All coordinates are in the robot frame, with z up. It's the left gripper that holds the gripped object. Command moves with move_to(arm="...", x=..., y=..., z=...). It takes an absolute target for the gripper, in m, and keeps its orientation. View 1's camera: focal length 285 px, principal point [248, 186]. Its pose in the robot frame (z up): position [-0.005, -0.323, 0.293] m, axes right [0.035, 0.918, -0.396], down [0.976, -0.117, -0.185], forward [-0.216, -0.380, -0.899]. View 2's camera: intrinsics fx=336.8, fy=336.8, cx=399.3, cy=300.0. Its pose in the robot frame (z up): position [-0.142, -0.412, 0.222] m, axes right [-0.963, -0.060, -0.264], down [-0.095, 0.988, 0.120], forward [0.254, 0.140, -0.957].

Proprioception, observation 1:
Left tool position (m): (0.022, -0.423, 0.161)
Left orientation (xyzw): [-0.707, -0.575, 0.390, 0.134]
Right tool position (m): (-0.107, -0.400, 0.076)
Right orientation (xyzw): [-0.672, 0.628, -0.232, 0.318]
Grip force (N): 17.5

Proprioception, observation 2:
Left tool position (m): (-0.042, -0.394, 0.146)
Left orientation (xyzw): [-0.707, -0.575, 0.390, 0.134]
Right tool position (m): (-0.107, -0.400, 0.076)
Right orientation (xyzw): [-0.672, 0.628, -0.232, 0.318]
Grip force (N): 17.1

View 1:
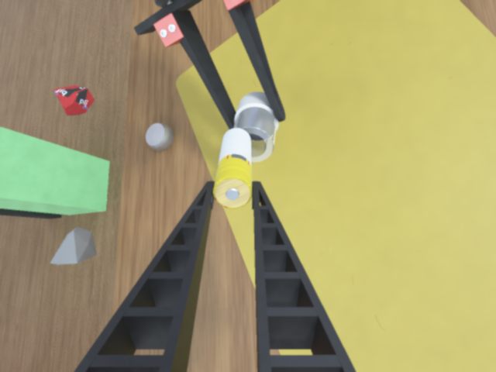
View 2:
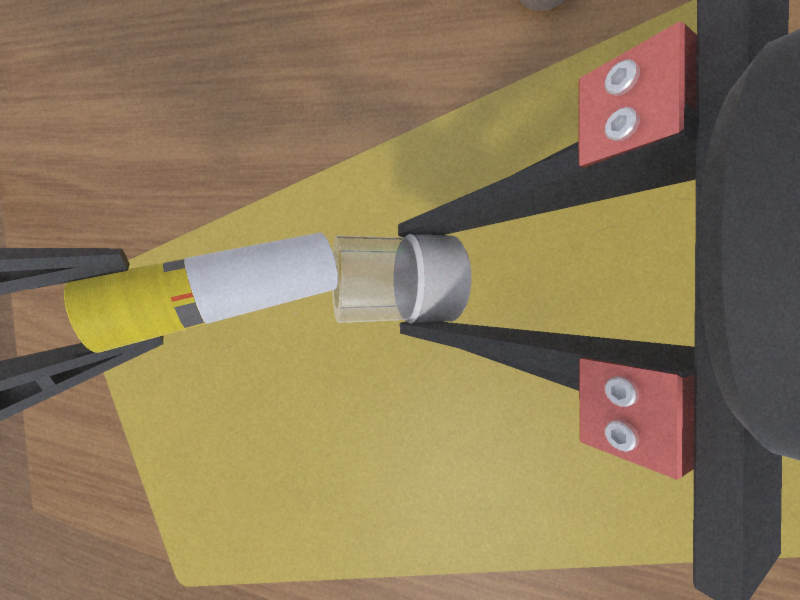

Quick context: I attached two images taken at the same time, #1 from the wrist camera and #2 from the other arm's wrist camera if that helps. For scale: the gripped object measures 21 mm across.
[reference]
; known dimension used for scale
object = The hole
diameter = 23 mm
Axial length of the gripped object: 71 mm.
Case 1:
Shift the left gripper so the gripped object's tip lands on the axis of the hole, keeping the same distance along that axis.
move_to(arm="left", x=-0.037, y=-0.386, z=0.138)

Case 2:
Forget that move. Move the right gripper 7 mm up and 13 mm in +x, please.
move_to(arm="right", x=-0.094, y=-0.400, z=0.083)
